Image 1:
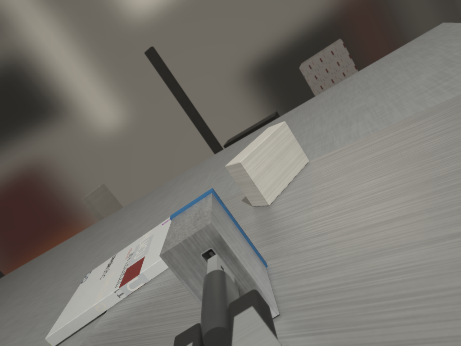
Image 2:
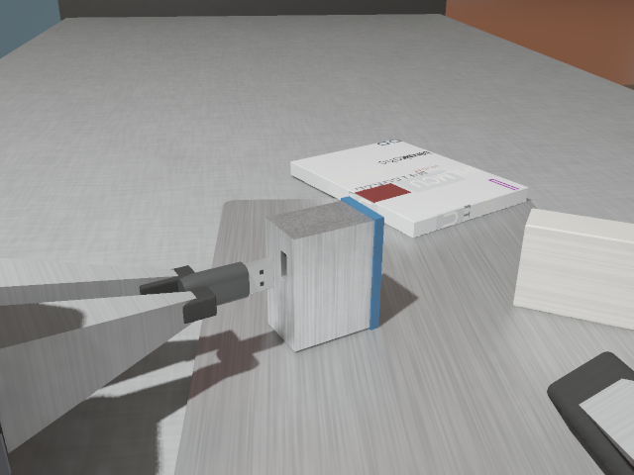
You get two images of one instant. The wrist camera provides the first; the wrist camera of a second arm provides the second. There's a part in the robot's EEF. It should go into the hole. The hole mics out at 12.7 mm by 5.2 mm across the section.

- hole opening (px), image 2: (284, 266)
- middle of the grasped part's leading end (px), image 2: (272, 272)
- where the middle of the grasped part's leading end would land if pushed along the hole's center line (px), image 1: (220, 258)
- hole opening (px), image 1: (214, 262)

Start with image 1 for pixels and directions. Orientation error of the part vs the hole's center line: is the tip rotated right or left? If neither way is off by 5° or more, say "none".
none
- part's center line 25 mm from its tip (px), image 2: (213, 287)
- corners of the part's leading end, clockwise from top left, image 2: (269, 256), (274, 261), (274, 287), (269, 283)
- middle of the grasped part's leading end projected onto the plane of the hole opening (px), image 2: (287, 268)
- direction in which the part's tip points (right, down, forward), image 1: [-0.05, -0.24, 0.97]
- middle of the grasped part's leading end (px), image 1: (220, 267)

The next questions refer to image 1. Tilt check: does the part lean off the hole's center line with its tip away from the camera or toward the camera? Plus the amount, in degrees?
0°

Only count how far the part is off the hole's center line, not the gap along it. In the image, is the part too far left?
No

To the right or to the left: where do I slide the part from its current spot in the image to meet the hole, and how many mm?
To the left, 2 mm

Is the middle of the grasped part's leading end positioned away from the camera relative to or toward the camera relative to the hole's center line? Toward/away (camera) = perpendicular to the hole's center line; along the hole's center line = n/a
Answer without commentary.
toward

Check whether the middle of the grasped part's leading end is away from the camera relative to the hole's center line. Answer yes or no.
no
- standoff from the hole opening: 7 mm
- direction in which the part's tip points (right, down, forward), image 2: [0.87, -0.21, 0.46]
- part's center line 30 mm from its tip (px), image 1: (222, 324)

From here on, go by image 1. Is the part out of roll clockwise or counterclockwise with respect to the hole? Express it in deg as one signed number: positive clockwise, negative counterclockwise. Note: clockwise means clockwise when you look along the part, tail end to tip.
0
